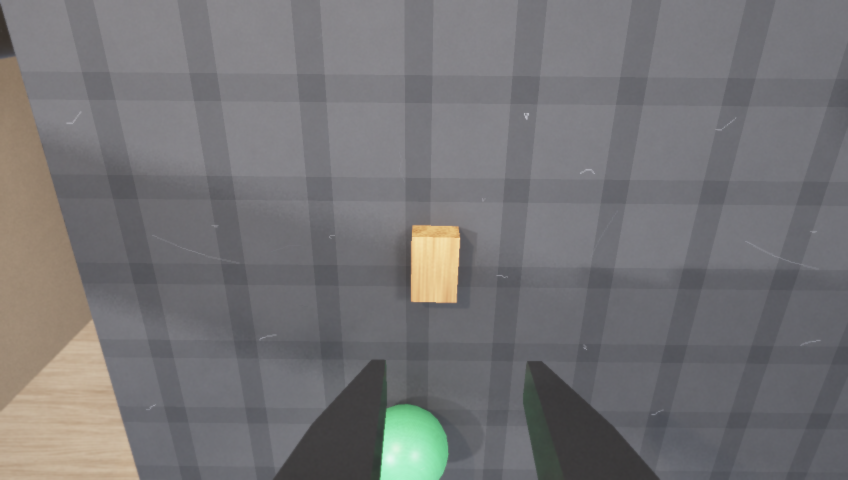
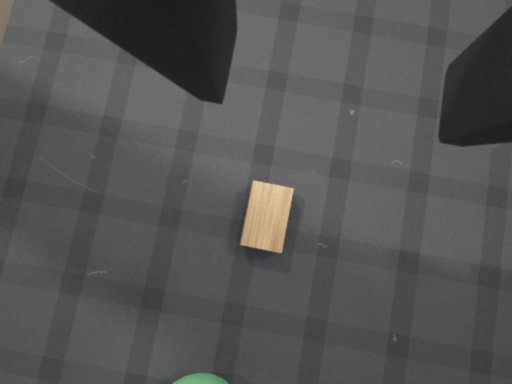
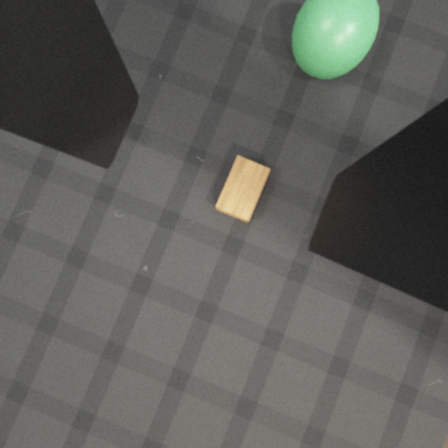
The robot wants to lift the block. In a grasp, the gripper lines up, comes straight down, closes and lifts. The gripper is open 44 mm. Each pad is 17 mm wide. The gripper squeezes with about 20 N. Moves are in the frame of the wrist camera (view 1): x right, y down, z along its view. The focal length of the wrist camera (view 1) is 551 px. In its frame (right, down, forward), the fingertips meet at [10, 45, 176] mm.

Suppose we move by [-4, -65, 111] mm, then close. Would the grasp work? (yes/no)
no
